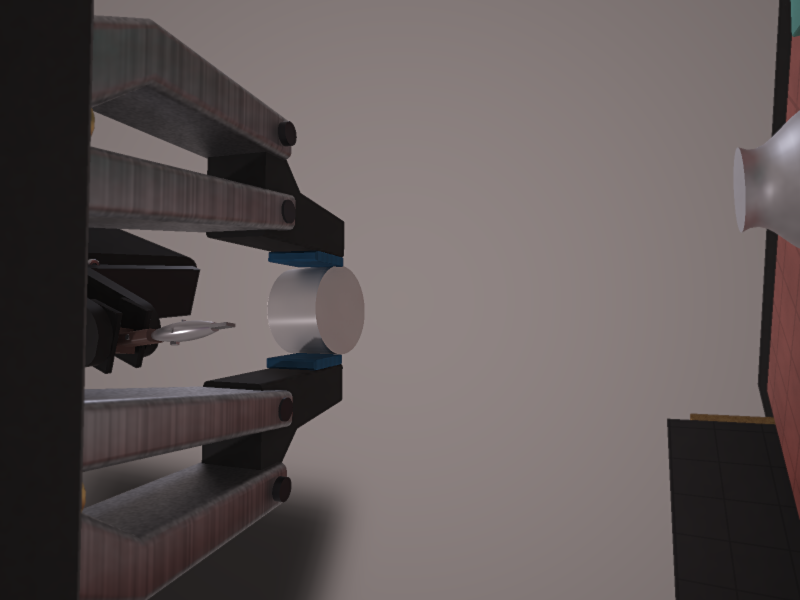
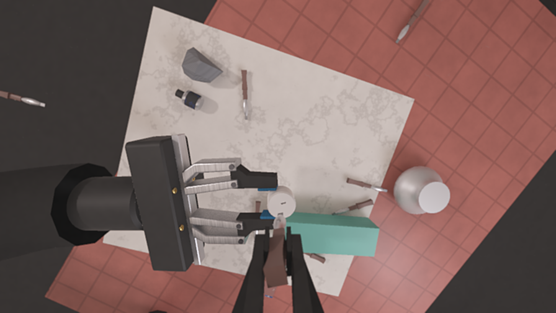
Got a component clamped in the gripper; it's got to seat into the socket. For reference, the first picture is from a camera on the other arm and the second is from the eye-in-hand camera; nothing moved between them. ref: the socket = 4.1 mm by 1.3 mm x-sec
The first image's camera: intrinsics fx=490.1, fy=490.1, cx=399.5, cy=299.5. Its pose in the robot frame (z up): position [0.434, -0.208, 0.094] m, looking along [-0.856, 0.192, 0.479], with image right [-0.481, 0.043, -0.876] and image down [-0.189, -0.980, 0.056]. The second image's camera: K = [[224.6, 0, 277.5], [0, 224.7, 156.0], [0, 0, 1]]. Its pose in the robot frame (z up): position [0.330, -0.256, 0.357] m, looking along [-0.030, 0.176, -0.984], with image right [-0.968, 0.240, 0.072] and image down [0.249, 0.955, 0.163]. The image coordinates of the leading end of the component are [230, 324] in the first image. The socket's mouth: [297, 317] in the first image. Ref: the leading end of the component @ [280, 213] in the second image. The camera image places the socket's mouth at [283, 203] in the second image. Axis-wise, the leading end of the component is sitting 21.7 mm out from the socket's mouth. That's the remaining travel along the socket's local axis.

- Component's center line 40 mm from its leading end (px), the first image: [134, 338]
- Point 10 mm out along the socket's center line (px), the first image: [269, 318]
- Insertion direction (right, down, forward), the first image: [0.89, -0.04, -0.45]
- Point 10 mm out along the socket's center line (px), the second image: [284, 208]
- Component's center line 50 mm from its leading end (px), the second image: [277, 248]
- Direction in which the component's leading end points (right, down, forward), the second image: [0.04, -0.09, 1.00]
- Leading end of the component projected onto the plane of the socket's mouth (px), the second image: [279, 201]
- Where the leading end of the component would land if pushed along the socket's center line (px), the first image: [289, 323]

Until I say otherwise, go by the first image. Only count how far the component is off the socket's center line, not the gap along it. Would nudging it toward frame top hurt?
No

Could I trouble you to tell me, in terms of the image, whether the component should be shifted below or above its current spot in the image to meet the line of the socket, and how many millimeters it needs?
Above, 1.6 mm

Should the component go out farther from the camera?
Yes

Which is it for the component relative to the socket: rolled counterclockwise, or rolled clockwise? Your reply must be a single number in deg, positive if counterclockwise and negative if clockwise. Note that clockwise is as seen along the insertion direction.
-3

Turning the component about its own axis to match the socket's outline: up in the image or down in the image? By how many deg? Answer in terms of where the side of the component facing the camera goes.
Up, 3°

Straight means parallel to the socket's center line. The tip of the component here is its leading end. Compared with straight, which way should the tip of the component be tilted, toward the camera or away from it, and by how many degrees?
Toward the camera, 4°

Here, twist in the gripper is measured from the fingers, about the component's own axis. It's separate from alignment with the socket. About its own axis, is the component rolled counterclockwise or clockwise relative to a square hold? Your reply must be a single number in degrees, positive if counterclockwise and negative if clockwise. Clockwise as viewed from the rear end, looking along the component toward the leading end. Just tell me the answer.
13

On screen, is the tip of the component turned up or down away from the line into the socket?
up

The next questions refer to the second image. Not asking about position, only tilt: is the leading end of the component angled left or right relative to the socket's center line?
Right

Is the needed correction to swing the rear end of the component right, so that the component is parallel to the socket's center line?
Yes
